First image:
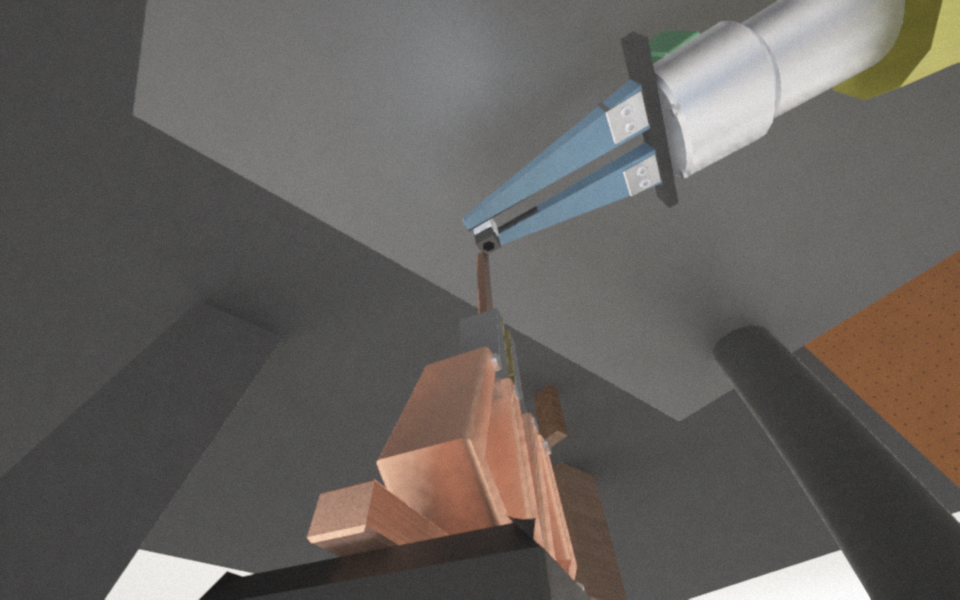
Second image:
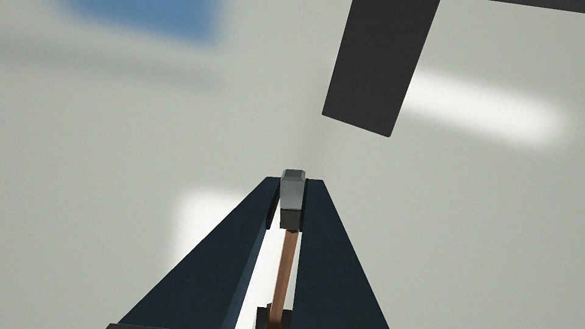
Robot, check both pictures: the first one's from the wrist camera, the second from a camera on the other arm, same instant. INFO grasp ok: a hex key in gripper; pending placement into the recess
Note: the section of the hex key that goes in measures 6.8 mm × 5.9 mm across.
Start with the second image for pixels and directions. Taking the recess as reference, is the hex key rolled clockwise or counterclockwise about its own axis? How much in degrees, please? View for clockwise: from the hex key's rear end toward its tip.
7 degrees clockwise
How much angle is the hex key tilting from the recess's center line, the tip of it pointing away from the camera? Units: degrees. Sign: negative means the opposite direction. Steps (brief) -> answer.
Tip at [292, 228]
50 mm back along its center line: [276, 309]
If it were straight, that would be at [290, 310]
The difference has a component of 0.1 px away from the camera
At about 1.56 px/mm, that's 0.1 / 1.56 = 0.1 mm
Its rear end leans asin(0.1 / 50) = 0° that way
Answer: 0
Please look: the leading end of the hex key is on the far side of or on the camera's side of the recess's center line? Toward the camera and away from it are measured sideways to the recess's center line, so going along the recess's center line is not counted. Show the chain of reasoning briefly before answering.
The second image: tip at [292, 228], recess at [292, 223]
The first image: tip at [482, 256], recess at [488, 246]
Let g be the gap along the axis, d the offset away from the second image's camera, and s the offset to the right in the second image
s ≈ 0.3 mm
In the second image it looks 2.3 mm out along the axis: 0.85 g - 0.53 d = 2.3
In the first image it looks -4.2 mm across the axis (right is positive): -0.96 d + 0.28 s = -4.2
Solving: g = 5.5 mm, d = 4.5 mm
Answer: Far side
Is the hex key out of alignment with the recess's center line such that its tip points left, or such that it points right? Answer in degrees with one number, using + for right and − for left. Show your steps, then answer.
Tip at [292, 228]
50 mm back along its center line: [276, 309]
If it were straight, that would be at [290, 310]
The difference has a component of 13.8 px left
At about 1.92 px/mm, that's 13.8 / 1.92 = 7.2 mm
Its rear end leans asin(7.2 / 50) = 8° that way, so its tip points right
Answer: +8
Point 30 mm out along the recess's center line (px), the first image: [495, 284]
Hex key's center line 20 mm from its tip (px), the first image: [483, 277]
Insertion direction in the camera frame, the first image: [-0.09, -0.71, 0.70]
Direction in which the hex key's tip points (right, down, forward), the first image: [-0.03, -0.62, 0.78]
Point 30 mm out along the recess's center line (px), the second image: [290, 277]
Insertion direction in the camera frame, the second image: [0.02, -0.93, -0.36]
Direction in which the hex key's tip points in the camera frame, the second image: [0.17, -0.92, -0.36]
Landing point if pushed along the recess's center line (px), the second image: [292, 217]
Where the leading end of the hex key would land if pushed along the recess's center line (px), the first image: [481, 250]
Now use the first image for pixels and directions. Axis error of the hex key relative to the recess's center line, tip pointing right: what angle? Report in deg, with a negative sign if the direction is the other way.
+3
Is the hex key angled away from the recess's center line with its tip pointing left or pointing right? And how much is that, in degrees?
3 degrees right
